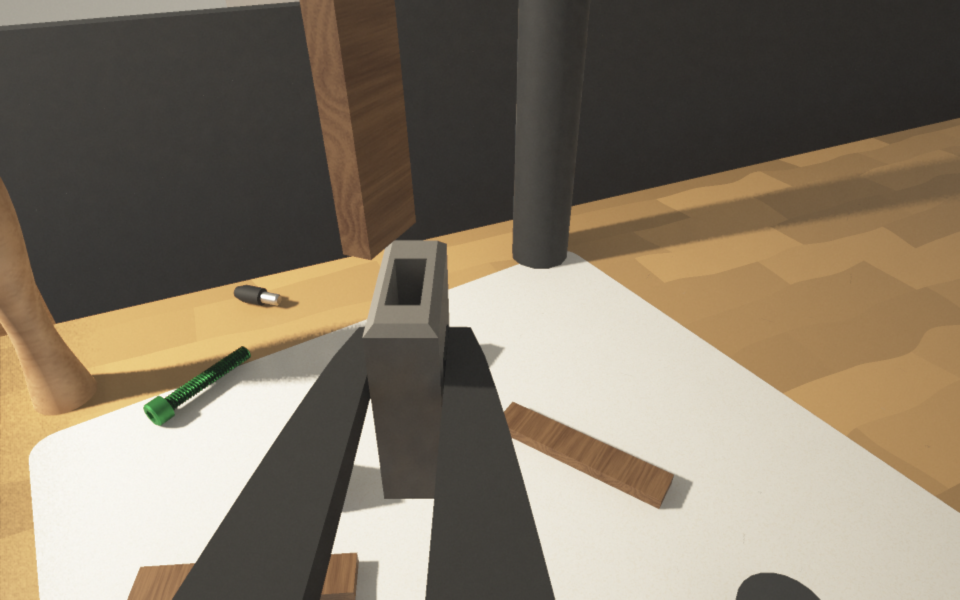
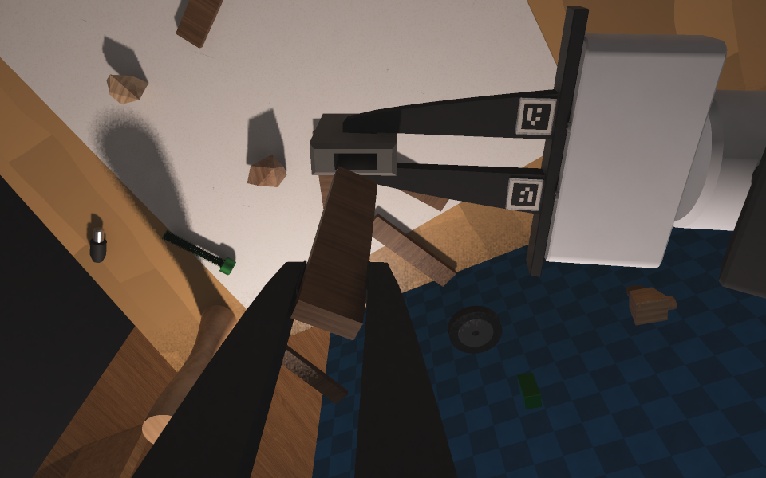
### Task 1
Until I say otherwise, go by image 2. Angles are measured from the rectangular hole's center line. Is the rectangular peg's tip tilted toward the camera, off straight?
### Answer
Yes.
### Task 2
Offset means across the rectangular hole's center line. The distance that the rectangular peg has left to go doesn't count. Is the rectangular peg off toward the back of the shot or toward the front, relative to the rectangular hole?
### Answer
Toward the back
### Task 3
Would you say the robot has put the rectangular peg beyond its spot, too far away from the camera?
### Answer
Yes
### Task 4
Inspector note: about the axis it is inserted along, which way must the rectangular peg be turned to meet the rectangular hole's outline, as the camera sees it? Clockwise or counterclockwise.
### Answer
counterclockwise
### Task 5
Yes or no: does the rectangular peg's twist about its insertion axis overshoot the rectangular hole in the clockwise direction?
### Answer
Yes
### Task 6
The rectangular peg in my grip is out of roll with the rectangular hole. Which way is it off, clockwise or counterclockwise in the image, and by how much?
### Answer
Clockwise, by 24°.
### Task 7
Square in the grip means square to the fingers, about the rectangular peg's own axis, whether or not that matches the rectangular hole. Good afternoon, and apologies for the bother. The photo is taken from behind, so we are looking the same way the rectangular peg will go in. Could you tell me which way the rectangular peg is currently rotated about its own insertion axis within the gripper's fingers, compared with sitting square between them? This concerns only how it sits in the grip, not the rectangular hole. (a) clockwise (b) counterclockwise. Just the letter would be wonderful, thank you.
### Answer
a
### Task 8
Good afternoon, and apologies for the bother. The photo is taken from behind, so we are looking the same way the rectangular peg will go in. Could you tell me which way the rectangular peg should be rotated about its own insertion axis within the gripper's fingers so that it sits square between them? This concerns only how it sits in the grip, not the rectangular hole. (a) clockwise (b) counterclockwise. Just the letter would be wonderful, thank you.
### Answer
b
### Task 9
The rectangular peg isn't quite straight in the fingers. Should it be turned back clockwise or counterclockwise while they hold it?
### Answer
It should be turned back counterclockwise, 24 degrees.
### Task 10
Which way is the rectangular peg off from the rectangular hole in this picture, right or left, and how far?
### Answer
Right, 1 mm
